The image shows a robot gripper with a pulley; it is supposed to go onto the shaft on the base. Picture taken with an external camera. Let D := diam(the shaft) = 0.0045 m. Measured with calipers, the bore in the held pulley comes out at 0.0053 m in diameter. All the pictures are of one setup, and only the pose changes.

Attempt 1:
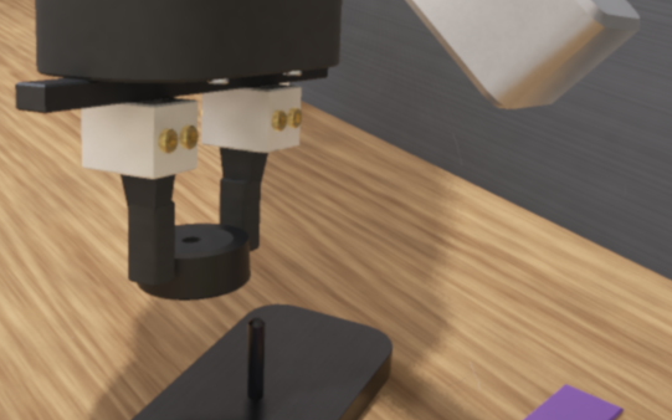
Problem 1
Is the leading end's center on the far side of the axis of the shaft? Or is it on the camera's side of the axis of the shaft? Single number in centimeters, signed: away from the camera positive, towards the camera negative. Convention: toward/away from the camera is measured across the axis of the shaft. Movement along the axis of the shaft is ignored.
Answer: 1.2
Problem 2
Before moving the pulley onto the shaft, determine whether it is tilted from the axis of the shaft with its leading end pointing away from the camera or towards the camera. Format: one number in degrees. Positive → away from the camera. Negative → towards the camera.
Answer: -8
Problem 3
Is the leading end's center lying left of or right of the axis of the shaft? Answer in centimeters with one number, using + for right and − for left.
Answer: -1.7
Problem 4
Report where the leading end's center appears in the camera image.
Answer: [194, 280]
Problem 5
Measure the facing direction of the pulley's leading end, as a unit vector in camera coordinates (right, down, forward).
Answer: [0.05, 0.96, 0.28]

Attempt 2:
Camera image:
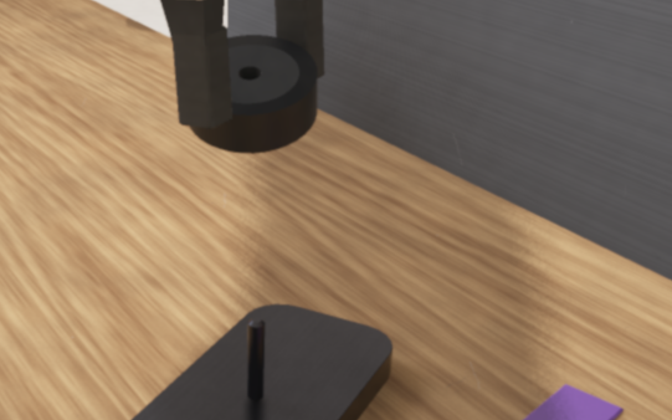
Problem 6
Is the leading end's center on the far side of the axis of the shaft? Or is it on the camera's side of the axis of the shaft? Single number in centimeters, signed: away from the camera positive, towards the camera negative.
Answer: -0.4
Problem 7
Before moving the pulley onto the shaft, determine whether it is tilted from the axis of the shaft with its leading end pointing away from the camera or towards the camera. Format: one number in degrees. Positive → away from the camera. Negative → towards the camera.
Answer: 20
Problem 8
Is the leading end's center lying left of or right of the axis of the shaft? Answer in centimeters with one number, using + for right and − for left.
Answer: -0.2
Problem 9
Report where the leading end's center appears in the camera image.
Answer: [251, 113]
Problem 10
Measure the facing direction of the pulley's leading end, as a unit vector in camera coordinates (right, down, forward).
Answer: [0.05, 0.72, 0.69]

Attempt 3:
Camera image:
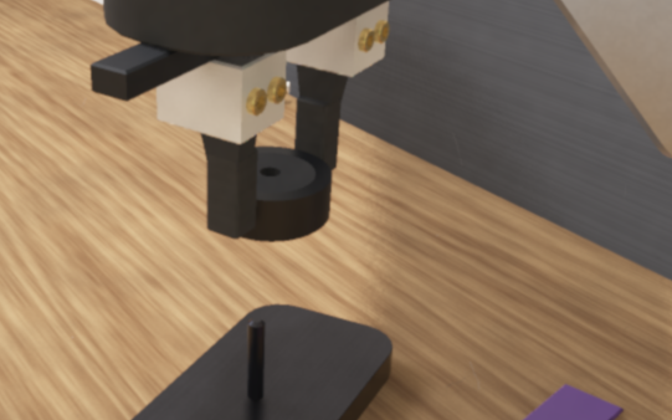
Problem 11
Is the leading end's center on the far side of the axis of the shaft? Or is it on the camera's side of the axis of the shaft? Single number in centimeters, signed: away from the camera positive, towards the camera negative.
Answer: 0.3
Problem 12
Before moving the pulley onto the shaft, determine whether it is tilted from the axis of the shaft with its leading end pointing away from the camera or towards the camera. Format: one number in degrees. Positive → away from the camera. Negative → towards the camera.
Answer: 4
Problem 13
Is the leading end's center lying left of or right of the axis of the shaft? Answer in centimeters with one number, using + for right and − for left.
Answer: 0.3
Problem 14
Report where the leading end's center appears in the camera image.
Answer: [268, 213]
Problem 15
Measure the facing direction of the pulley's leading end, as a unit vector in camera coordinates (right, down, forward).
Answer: [-0.02, 0.88, 0.47]

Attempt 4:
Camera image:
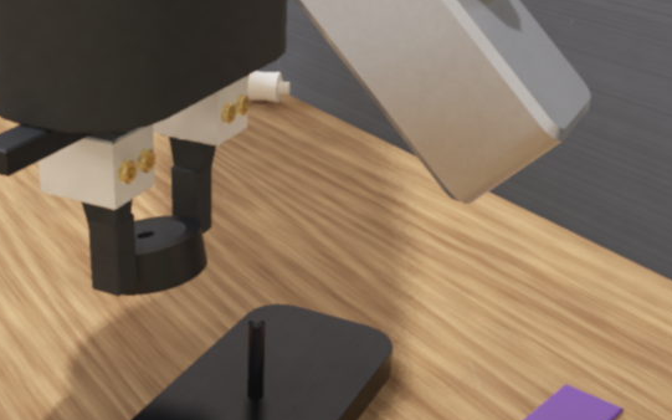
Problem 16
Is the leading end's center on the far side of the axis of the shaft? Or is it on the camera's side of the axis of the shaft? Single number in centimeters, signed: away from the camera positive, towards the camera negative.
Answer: 2.1
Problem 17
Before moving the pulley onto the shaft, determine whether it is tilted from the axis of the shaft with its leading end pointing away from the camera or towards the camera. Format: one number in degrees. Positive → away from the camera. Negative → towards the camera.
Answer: -7
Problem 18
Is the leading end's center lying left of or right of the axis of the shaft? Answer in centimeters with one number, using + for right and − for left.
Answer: -2.8
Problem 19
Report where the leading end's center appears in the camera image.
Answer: [153, 273]
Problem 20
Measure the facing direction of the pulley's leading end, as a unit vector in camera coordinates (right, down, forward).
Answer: [0.17, 0.94, 0.30]

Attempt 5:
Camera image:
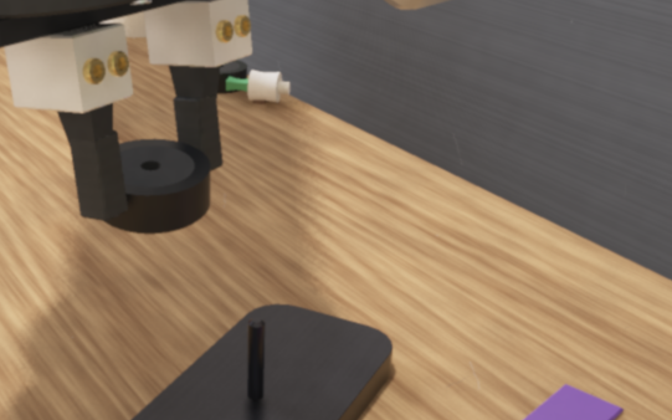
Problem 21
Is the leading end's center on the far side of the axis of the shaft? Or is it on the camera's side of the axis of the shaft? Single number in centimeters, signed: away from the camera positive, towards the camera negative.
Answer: 1.4
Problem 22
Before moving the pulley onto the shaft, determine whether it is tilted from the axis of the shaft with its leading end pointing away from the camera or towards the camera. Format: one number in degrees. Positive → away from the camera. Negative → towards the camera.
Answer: 7
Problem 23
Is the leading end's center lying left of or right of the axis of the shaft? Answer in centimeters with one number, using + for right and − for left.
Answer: -2.7
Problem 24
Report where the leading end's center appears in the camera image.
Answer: [151, 204]
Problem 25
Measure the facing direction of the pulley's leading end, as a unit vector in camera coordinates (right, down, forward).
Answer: [-0.02, 0.86, 0.51]

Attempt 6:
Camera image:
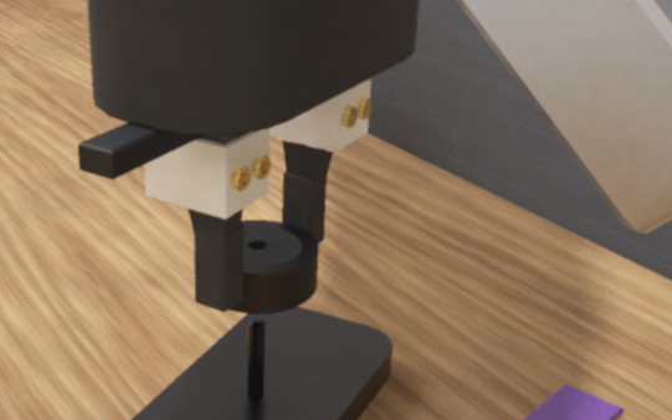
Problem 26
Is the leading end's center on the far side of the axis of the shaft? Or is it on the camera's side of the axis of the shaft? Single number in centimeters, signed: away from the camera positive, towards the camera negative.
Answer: 0.0
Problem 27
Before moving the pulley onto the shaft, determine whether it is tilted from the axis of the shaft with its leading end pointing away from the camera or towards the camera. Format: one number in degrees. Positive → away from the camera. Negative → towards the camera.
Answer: 0
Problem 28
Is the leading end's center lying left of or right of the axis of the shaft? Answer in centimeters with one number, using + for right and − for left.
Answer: 0.0
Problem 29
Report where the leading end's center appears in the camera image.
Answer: [257, 285]
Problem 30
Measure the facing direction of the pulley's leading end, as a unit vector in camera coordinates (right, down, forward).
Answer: [-0.01, 0.91, 0.41]

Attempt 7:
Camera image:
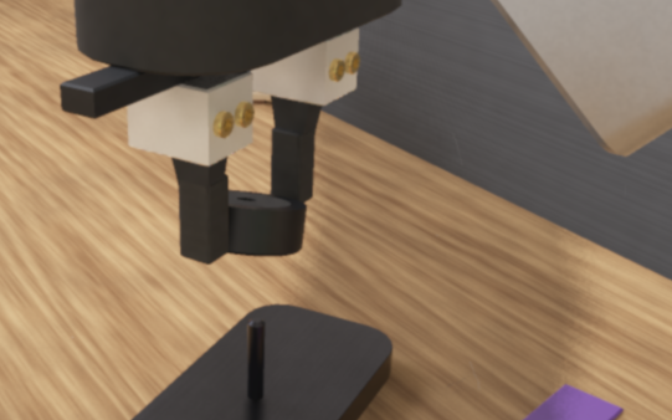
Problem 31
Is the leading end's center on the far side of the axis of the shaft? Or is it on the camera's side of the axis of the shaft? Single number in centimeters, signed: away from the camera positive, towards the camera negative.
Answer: 0.3
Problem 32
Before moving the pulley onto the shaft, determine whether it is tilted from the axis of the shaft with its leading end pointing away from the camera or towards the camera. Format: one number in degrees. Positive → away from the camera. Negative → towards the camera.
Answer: -15
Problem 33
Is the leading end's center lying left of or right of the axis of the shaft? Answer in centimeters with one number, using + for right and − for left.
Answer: -0.4
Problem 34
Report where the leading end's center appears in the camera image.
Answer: [242, 243]
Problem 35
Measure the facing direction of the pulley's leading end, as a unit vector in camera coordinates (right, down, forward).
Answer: [-0.10, 0.98, 0.16]

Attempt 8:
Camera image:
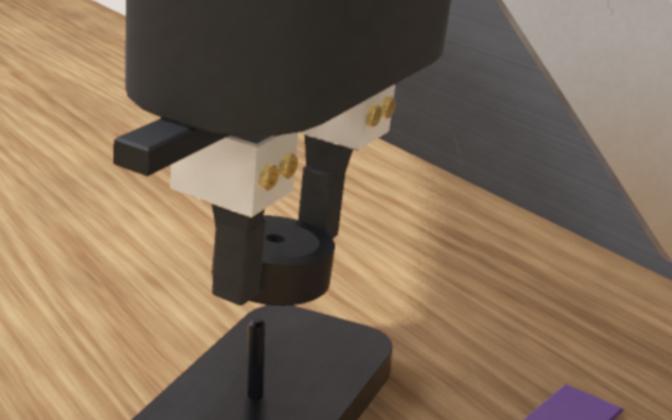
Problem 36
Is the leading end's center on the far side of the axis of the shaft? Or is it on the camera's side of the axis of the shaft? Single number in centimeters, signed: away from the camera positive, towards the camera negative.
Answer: 0.2
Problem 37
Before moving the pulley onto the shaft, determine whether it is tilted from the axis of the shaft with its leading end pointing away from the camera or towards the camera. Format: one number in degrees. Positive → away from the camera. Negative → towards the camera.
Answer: -2
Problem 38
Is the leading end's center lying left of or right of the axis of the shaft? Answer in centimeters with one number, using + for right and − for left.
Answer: 0.3
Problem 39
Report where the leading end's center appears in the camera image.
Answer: [270, 279]
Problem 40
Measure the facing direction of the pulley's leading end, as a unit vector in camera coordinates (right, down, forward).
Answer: [-0.09, 0.92, 0.38]
